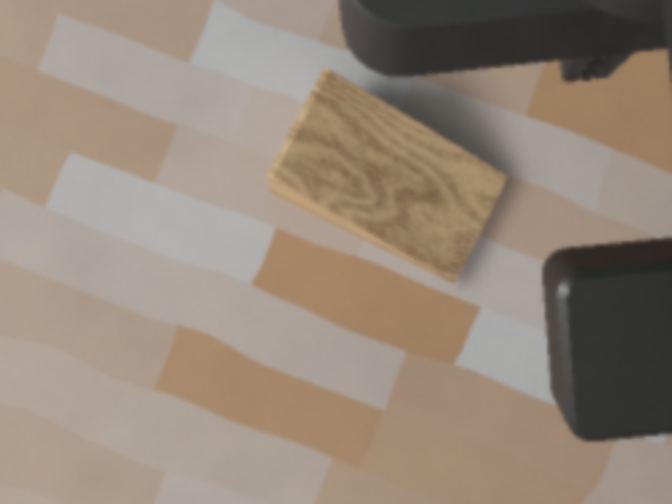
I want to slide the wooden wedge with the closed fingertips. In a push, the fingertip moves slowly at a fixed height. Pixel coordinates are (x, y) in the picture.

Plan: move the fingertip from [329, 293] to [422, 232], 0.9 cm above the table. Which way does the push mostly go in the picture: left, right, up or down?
right

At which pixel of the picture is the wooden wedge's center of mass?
[364, 167]

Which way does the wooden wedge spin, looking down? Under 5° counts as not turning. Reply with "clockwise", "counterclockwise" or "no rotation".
counterclockwise
